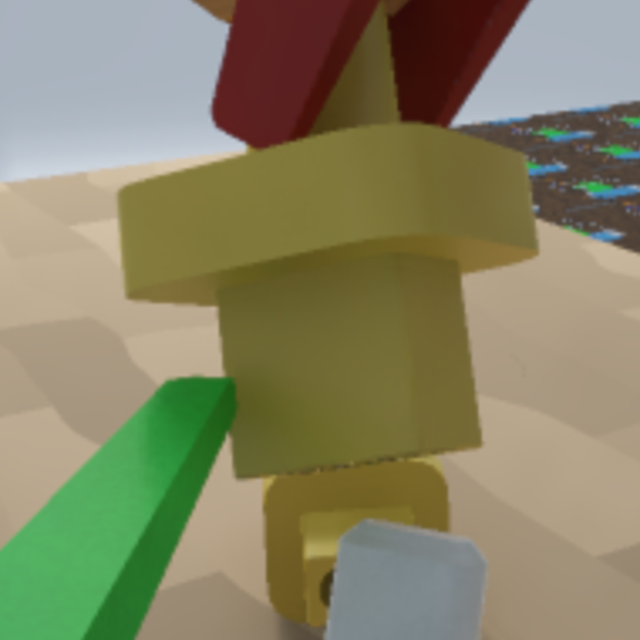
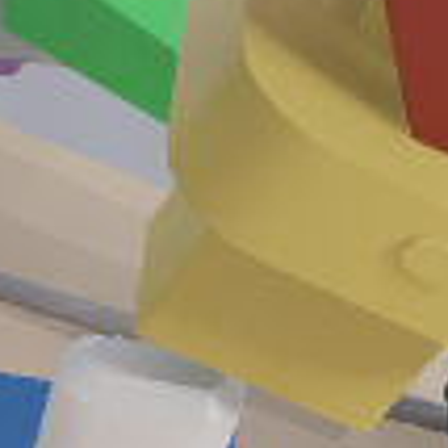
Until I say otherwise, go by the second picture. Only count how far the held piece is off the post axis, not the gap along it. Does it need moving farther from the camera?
No.
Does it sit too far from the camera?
Yes.
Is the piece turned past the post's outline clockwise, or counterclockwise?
clockwise
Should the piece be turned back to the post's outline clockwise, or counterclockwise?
counterclockwise
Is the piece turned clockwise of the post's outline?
Yes.
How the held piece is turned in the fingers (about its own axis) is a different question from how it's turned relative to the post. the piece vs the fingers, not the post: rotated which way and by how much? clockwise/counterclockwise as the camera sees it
counterclockwise, 3°
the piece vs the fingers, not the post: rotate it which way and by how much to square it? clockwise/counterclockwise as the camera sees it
clockwise, 3°
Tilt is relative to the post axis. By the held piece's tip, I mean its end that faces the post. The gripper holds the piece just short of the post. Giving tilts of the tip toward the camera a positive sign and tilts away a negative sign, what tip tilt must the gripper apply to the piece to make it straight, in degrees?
-5°
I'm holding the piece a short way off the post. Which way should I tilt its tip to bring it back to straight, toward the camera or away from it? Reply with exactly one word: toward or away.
away
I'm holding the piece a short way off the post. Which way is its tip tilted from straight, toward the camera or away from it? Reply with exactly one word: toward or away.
toward
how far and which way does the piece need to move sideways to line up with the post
7 mm left
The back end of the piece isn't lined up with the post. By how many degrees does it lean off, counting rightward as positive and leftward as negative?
+16°
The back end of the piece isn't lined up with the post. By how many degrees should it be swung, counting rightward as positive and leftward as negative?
-16°
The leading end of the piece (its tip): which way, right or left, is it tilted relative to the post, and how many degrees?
Left, 16°
